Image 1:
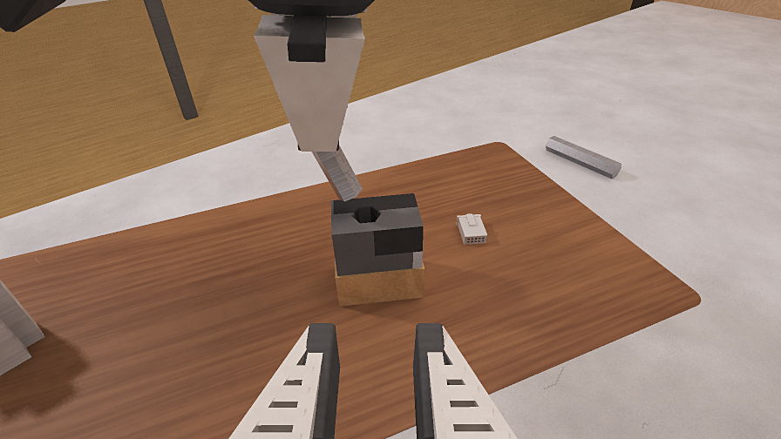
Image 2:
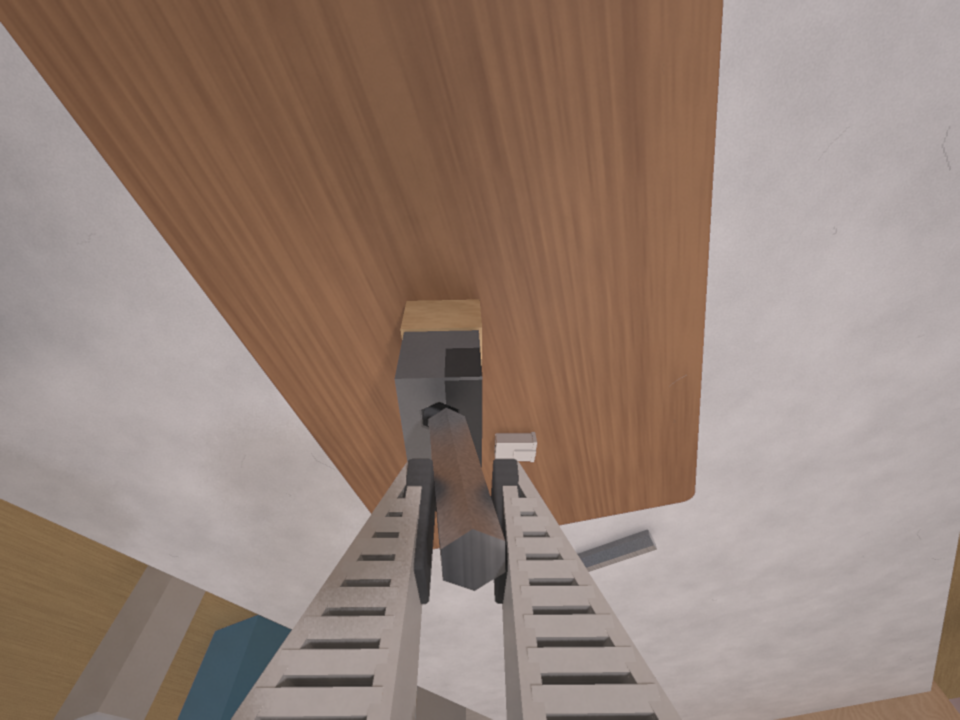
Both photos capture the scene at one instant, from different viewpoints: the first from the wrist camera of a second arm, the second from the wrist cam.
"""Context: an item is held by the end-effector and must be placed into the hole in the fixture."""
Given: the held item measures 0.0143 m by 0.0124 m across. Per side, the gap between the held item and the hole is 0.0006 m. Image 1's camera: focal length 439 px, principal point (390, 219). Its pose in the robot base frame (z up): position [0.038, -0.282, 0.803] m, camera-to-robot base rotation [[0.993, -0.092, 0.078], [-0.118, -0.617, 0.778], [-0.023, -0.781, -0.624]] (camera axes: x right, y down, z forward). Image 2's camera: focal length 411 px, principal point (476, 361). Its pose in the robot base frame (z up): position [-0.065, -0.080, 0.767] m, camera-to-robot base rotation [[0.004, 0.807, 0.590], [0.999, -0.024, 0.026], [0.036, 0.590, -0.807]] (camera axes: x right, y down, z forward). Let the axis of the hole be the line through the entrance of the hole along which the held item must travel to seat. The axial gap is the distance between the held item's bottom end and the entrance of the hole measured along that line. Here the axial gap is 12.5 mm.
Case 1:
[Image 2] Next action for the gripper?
Swing the item's rear end 5 degrees left and 22 degrees away from the camera, pivoting on its tip. Move the item 0.26 cm left and 0.79 cm away from the camera. Then guide it straight in.
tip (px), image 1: (350, 193)
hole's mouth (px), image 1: (366, 214)
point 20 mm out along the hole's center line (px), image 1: (364, 184)
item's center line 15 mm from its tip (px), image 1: (337, 170)
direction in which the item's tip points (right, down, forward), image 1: [0.39, 0.76, 0.51]
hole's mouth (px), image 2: (440, 418)
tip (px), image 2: (447, 427)
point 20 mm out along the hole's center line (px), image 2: (437, 459)
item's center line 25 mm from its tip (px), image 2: (454, 463)
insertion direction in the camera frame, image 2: [-0.04, -0.59, 0.81]
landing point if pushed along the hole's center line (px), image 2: (447, 402)
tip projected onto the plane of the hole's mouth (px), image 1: (352, 212)
